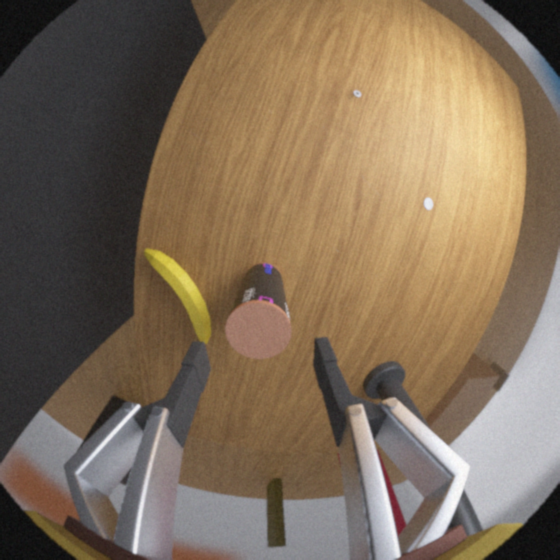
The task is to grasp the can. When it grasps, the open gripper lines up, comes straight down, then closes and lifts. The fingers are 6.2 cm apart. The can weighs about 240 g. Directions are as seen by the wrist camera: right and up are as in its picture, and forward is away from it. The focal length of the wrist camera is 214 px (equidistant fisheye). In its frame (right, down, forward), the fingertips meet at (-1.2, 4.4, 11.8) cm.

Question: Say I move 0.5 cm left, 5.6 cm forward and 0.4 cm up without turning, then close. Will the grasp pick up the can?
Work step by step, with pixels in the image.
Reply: Open fingertips: (223, 328) and (297, 325)
Their height above the table: 12.6 cm
Way in: clear.
The fingers overlap it by 0.8 cm from their tips.
Width at the pads: 5.2 cm
Once gripped, the pads press on it head-on.
Weight: about 240 g
Center of mass: (261, 300), 0.1 cm horizontally from the middle of where it's gripped
The pads can hold that.
Answer: Yes

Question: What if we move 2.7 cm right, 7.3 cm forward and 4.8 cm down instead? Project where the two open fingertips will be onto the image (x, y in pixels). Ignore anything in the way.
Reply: (264, 377) and (328, 372)

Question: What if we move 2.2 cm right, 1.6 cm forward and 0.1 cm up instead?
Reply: (248, 347) and (342, 341)
